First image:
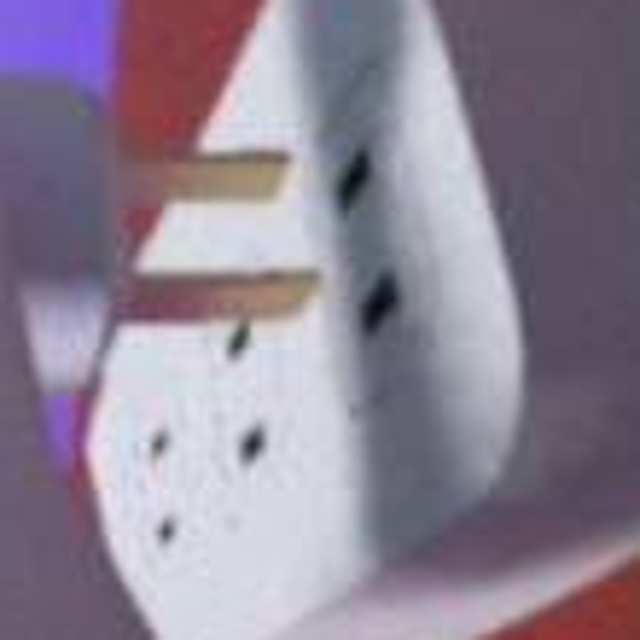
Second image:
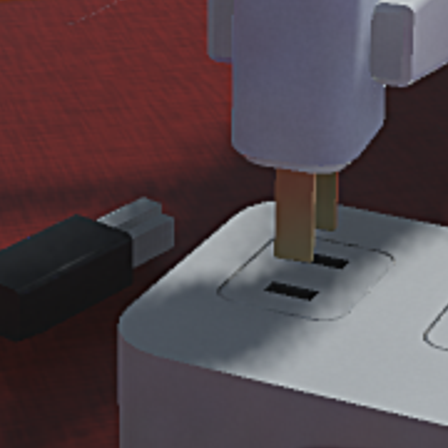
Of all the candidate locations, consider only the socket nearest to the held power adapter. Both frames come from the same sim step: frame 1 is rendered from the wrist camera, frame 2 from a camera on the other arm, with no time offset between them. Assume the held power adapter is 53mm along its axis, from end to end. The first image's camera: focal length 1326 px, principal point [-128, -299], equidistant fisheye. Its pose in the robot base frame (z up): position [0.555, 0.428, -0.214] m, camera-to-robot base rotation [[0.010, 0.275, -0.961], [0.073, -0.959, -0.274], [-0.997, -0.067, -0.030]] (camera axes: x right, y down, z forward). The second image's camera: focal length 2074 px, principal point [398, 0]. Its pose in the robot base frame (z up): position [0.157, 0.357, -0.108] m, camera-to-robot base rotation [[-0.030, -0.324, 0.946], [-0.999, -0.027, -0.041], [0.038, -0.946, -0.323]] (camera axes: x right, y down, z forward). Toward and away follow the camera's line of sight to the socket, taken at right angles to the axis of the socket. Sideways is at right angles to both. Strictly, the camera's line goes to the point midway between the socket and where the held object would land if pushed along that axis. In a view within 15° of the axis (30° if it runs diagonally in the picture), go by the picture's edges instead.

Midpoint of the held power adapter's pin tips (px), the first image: [297, 233]

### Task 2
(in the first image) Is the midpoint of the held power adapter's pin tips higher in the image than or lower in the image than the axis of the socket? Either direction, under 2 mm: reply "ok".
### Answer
ok

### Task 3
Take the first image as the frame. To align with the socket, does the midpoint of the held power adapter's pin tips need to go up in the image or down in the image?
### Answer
Down
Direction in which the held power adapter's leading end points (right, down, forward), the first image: [1.00, 0.07, 0.03]
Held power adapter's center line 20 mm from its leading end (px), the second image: [308, 131]
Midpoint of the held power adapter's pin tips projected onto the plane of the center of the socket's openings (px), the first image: [363, 231]
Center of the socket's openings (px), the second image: [307, 275]
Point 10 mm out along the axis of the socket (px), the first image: [259, 246]
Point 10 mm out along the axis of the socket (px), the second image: [309, 220]
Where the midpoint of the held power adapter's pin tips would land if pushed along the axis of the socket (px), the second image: [305, 278]
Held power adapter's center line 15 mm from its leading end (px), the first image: [132, 236]
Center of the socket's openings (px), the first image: [365, 241]

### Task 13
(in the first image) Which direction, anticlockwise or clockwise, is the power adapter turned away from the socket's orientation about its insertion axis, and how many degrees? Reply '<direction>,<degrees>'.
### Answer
anticlockwise,6
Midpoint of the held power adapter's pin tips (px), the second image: [306, 243]
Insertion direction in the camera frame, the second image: [-0.04, 0.95, 0.32]

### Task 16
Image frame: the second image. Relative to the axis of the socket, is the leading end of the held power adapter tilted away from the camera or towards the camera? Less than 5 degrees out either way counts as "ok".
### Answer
ok
